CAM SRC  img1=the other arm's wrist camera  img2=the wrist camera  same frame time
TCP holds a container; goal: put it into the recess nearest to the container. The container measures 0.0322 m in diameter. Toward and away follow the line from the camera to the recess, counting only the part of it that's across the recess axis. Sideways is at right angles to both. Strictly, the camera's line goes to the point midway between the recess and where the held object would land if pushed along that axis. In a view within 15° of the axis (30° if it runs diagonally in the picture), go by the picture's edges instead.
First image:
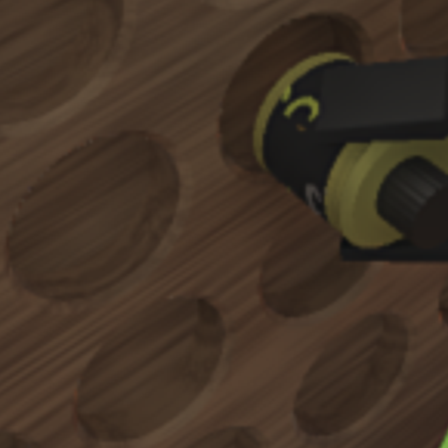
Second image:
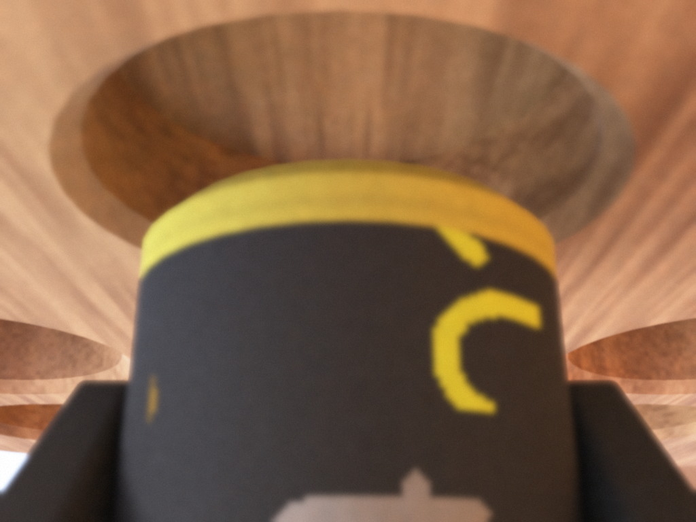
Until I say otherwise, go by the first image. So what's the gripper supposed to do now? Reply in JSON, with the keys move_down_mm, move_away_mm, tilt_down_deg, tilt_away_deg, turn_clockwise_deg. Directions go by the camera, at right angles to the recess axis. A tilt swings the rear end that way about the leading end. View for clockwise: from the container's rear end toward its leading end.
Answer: {"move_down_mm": -1.3, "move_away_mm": 0.2, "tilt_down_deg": 0, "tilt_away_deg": 0, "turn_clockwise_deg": 0}
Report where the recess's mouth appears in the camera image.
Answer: [299, 99]
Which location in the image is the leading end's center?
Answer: [305, 111]
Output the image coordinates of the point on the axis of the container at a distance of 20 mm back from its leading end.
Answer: [360, 154]
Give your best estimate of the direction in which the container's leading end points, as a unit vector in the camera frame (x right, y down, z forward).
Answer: [-0.67, -0.46, 0.59]
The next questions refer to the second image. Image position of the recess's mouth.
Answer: [342, 192]
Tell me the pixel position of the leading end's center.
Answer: [348, 243]
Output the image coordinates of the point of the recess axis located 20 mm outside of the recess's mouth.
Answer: [341, 441]
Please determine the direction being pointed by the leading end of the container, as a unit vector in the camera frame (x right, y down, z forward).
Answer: [0.00, -0.93, 0.37]
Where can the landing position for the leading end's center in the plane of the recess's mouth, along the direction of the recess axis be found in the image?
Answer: [348, 199]
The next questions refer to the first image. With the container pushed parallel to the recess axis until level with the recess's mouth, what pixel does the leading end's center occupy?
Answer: [295, 103]
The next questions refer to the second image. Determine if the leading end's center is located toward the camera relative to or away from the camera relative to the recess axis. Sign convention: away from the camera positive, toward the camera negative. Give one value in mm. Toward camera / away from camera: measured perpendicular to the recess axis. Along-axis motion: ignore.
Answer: 1.2
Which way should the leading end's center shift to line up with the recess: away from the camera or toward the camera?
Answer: toward
